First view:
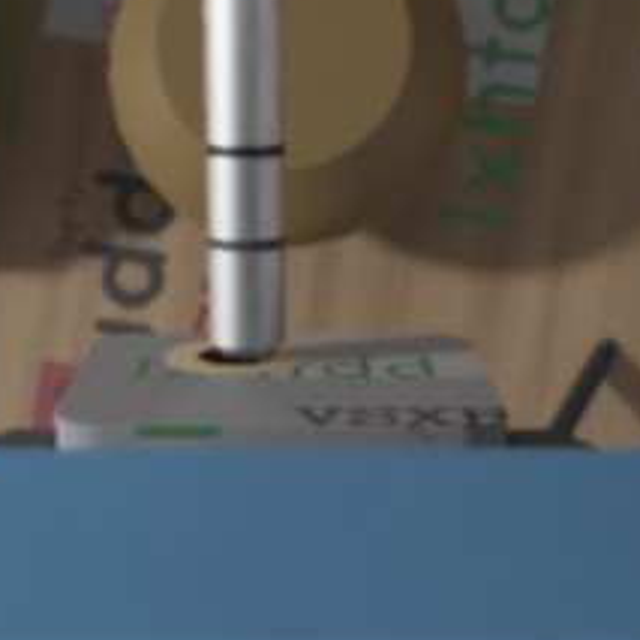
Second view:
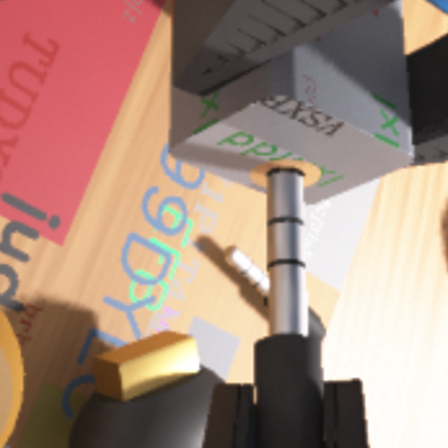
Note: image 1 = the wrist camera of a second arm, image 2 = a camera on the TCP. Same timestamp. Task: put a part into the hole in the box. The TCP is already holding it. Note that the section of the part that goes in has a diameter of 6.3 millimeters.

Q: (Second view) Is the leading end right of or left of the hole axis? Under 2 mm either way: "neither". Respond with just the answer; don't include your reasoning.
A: neither

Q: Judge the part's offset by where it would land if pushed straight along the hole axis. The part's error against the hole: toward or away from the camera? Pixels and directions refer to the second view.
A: Toward

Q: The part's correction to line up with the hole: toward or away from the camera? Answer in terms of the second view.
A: Away

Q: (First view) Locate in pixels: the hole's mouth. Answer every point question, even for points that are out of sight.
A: [236, 356]

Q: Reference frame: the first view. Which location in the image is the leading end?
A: [247, 350]

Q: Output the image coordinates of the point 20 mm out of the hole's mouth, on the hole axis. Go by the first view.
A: [233, 118]

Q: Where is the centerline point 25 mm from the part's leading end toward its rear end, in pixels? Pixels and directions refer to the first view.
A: [245, 46]

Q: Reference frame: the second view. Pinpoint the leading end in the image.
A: [284, 175]

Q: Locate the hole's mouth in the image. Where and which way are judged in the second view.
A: [285, 175]

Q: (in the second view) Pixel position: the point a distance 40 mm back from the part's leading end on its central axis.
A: [289, 404]

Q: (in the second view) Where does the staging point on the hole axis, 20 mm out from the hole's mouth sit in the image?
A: [287, 283]

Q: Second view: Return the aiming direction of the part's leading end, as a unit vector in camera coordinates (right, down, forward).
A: [-0.04, -0.94, 0.35]

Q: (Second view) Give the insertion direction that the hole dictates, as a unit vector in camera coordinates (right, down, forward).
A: [-0.04, -0.94, 0.35]

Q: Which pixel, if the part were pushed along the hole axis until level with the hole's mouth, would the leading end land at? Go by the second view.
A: [284, 171]

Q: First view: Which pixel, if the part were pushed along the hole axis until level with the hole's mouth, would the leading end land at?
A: [247, 358]
